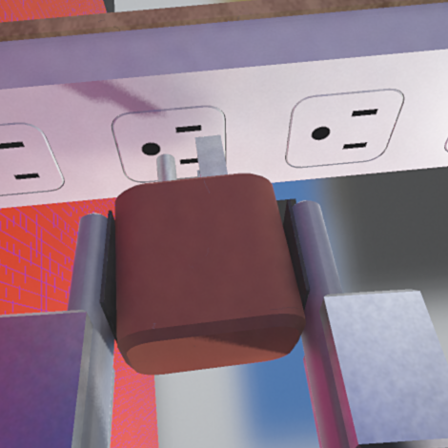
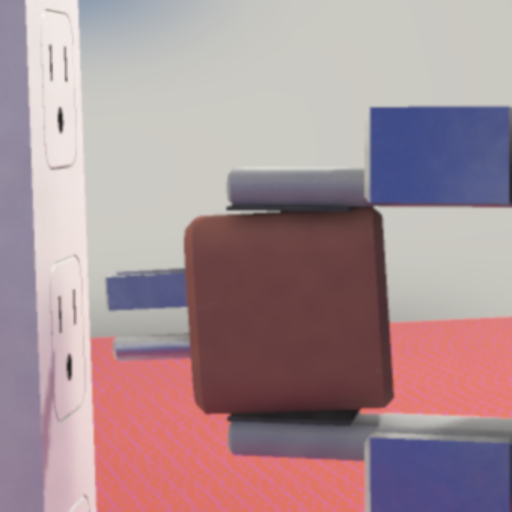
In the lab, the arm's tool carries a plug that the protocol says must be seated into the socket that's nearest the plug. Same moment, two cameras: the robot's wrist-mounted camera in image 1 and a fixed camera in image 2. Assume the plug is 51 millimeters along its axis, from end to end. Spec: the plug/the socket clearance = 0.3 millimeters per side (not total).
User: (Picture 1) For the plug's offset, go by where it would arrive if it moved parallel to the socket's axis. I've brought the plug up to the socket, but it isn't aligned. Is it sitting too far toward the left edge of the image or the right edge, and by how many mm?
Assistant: The right edge, 4 mm
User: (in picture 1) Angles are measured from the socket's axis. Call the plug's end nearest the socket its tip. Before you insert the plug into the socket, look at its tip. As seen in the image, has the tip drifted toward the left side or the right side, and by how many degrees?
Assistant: The left side, 2 degrees
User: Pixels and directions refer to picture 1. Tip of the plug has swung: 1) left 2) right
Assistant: 1
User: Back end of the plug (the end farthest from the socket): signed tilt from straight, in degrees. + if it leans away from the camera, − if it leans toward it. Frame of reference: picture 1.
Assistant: 3°
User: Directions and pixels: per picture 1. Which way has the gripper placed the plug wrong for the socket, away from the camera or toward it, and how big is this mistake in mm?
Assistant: Toward the camera, 7 mm.
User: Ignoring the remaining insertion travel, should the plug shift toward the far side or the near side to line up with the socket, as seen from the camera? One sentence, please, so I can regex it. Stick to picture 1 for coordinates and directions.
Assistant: It should shift toward the far side.
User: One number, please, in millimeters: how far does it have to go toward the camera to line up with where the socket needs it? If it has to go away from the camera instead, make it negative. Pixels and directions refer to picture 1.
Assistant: -7 mm
